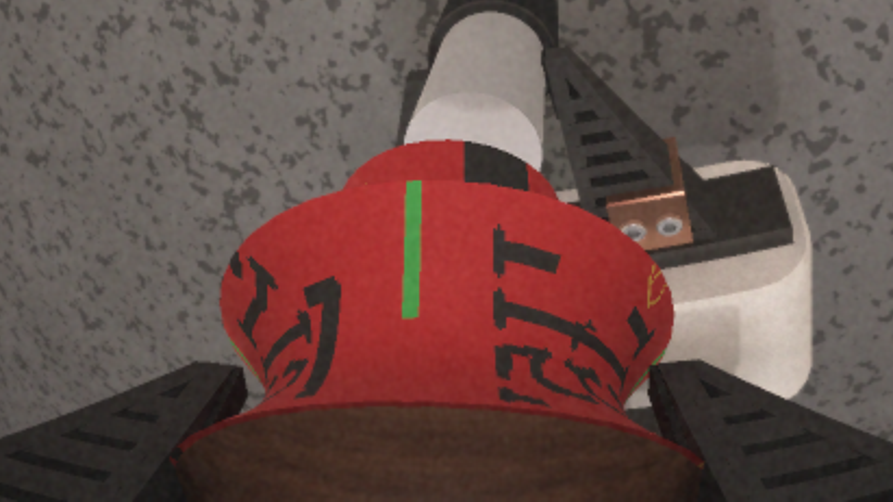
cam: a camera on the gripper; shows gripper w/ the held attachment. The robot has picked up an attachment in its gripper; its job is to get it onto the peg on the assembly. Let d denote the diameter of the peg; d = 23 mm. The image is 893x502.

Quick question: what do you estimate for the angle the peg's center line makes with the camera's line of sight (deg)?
29.2°
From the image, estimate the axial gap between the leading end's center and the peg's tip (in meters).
0.028 m
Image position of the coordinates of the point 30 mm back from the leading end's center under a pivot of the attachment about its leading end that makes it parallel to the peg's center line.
[413, 381]
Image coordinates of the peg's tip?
[472, 154]
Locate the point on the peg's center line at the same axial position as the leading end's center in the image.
[451, 250]
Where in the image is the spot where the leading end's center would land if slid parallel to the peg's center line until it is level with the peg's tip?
[471, 131]
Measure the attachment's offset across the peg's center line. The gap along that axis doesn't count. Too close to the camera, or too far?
Too close.
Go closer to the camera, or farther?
Farther.
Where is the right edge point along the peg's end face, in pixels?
[540, 168]
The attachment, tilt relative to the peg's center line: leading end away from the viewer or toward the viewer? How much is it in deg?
Toward, 9.7°
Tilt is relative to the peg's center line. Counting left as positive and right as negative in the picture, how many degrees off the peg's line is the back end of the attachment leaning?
-7.4°
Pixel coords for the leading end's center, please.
[449, 224]
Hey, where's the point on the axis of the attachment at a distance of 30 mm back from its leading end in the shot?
[444, 415]
